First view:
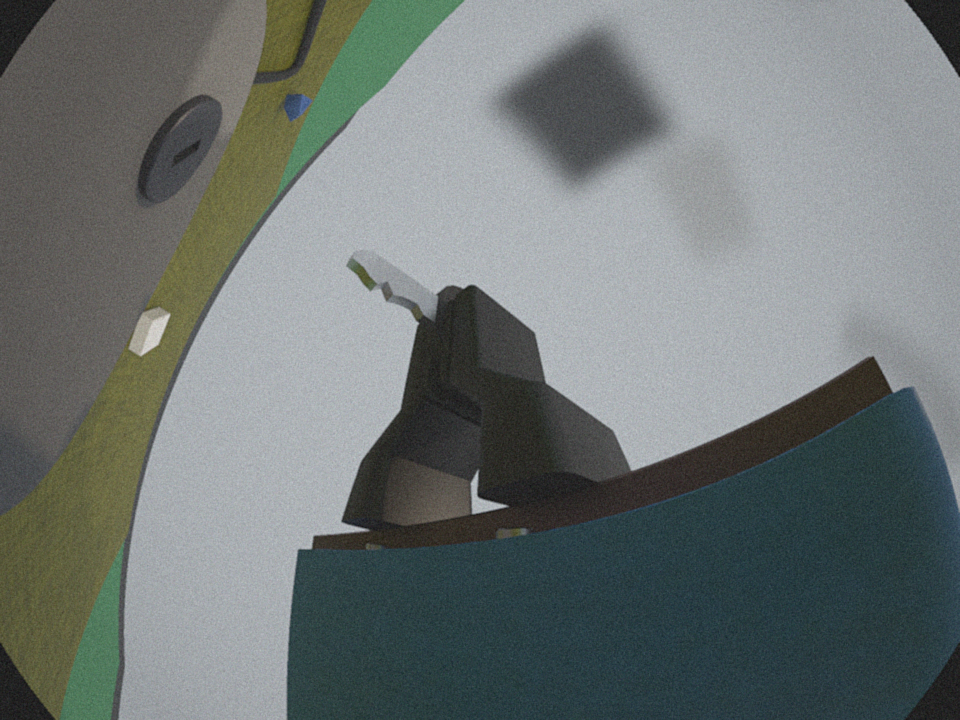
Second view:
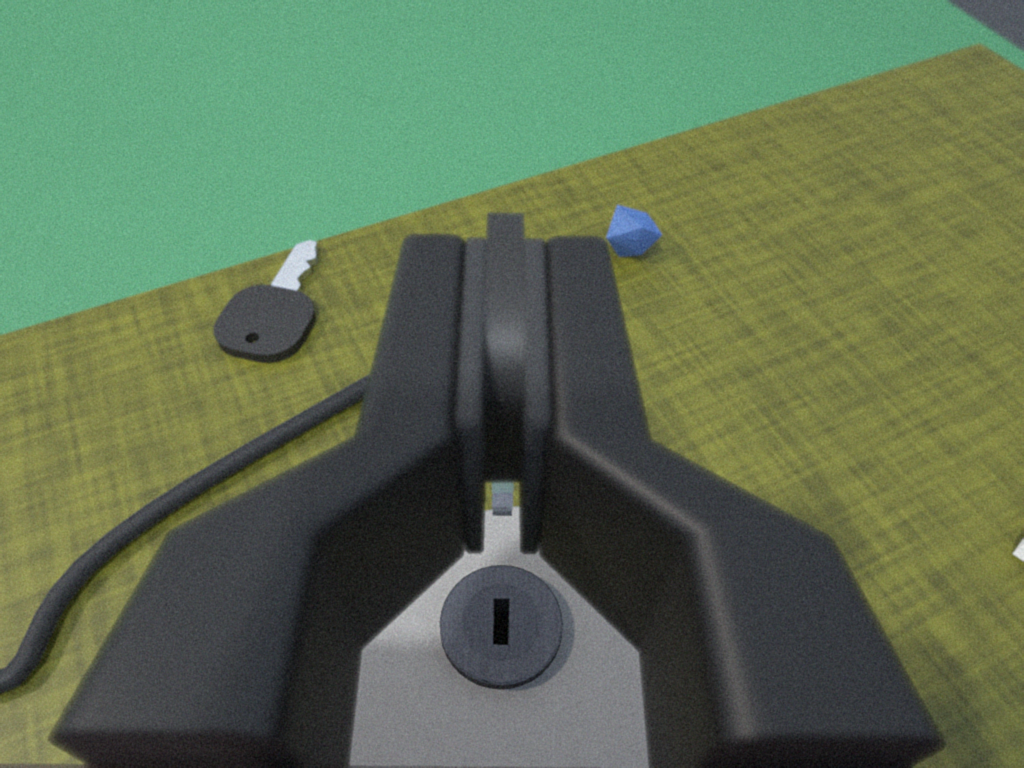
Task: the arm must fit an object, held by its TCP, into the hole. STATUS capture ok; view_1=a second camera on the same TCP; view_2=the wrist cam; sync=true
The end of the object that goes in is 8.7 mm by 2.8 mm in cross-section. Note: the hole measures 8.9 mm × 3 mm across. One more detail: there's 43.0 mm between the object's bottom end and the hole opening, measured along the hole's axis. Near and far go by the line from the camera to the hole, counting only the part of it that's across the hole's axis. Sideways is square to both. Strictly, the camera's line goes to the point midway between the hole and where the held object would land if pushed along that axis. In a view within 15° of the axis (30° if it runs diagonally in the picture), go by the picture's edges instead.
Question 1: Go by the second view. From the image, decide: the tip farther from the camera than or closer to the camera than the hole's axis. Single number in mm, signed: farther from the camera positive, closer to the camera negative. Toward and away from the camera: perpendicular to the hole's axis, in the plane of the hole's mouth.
0.1
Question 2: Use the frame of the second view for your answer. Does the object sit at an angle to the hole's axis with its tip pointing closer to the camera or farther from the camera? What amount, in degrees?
0 degrees
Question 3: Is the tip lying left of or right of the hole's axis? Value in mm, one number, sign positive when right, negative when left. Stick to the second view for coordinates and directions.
0.0
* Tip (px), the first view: (350, 258)
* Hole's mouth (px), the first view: (186, 152)
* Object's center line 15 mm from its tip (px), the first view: (407, 295)
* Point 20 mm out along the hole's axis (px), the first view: (259, 198)
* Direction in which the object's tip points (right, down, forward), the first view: [-0.70, -0.44, -0.56]
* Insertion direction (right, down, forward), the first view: [-0.70, -0.44, -0.56]
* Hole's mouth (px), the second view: (501, 621)
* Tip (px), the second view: (502, 507)
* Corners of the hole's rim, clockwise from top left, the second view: (493, 598), (509, 598), (509, 644), (492, 644)
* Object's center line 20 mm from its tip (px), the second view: (503, 428)
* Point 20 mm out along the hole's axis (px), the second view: (501, 575)
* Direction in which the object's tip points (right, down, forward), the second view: [-0.01, 0.62, 0.79]
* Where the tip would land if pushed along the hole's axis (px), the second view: (501, 620)
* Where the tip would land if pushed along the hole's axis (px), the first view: (186, 152)
